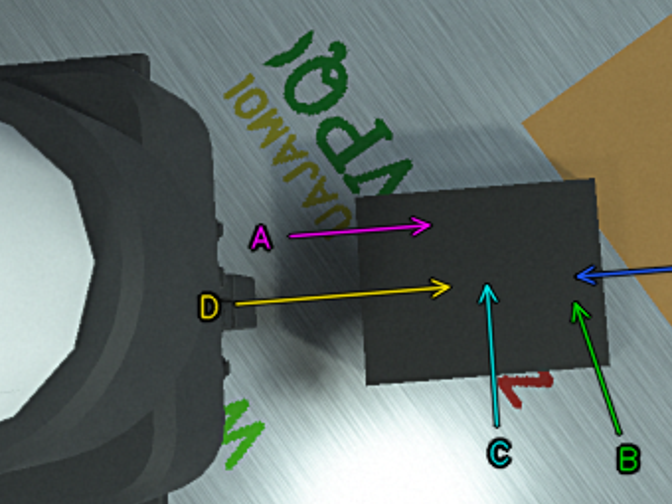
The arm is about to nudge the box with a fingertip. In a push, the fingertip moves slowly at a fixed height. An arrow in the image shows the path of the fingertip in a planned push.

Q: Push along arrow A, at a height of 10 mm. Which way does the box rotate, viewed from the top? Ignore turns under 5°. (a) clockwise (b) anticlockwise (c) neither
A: a

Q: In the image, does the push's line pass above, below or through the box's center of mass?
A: Above it

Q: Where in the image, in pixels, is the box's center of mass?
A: (485, 283)

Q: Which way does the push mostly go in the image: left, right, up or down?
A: right
